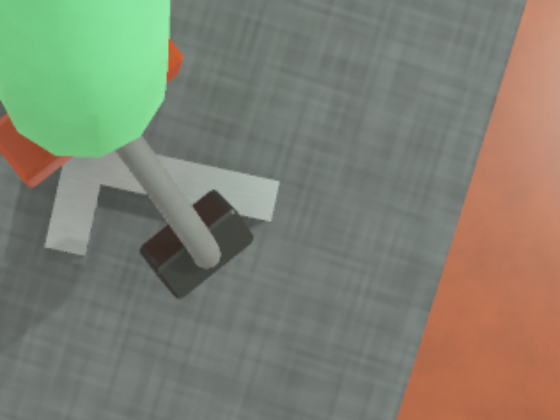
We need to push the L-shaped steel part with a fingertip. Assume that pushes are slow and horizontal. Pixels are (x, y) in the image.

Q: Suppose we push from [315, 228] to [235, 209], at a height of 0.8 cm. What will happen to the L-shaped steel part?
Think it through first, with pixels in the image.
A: In the image, it goes mostly left.
The center of mass is at [144, 188].
The push's line passes through the center of mass.
Pushing left, through the center of mass, slides it with almost no turn.
Answer: It slides along with almost no turn.
